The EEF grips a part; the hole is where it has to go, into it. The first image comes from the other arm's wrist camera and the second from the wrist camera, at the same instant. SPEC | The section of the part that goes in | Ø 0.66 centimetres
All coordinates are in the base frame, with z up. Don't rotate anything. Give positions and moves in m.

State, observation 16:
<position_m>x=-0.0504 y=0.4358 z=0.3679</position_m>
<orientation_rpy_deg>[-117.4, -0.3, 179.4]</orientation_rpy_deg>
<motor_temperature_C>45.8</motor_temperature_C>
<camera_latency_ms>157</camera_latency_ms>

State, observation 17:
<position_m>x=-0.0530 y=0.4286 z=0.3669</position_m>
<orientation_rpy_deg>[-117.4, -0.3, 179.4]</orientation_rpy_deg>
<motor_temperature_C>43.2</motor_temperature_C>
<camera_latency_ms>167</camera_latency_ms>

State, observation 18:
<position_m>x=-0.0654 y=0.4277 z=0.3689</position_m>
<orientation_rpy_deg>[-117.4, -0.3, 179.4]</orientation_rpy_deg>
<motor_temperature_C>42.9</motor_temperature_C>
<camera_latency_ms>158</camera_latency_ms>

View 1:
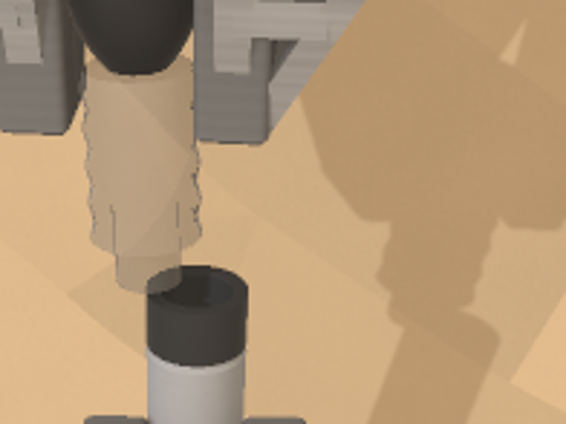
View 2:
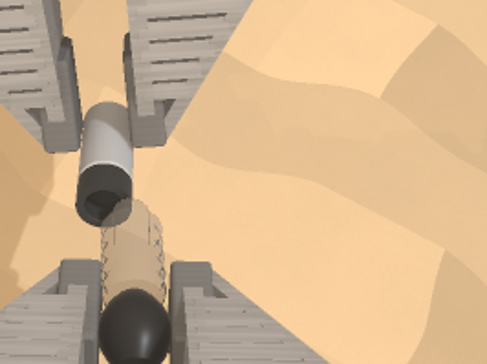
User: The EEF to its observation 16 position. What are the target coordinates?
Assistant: x=-0.0504 y=0.4358 z=0.3679

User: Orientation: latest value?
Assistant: [-117.4, -0.3, 179.4]
